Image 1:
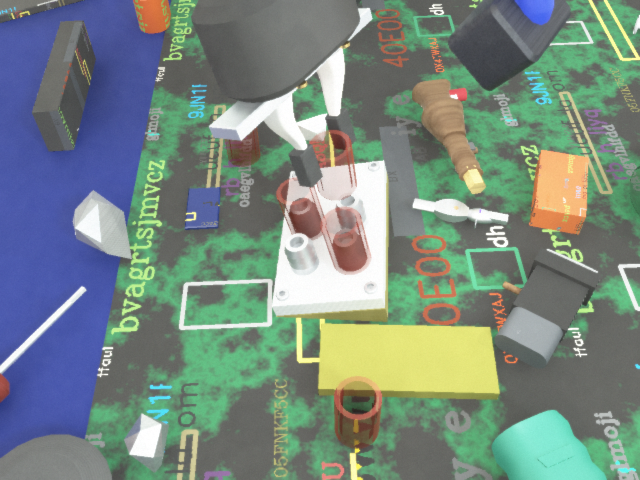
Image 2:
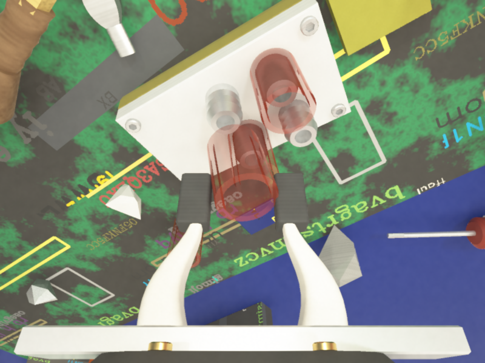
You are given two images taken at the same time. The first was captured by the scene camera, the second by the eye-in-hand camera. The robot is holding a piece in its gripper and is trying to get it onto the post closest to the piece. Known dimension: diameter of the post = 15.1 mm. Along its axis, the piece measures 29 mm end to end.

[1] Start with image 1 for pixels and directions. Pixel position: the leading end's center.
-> [337, 185]
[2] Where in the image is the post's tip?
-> [347, 200]
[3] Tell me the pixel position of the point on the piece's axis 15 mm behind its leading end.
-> [333, 165]
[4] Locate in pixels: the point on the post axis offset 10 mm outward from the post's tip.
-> [343, 187]
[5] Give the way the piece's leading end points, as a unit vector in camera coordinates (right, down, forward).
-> [0.14, 0.56, 0.82]
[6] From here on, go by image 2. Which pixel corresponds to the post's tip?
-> [225, 122]
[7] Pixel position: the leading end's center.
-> [233, 147]
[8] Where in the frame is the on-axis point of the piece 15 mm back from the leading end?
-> [239, 171]
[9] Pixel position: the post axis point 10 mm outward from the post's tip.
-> [227, 138]
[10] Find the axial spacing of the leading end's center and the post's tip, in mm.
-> 12.7
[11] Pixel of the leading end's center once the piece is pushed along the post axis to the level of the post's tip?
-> [230, 126]
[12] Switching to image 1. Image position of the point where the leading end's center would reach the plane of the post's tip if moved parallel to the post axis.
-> [342, 202]
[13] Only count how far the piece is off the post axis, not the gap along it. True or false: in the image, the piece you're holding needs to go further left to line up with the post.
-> False
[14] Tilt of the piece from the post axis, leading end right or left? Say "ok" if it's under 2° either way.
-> left
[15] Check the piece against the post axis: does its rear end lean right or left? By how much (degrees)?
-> 4° right
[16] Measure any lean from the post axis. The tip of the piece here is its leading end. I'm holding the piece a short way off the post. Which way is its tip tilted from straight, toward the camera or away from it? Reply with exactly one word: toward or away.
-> away
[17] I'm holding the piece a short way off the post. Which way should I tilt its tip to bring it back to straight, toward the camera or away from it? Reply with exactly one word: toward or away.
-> toward
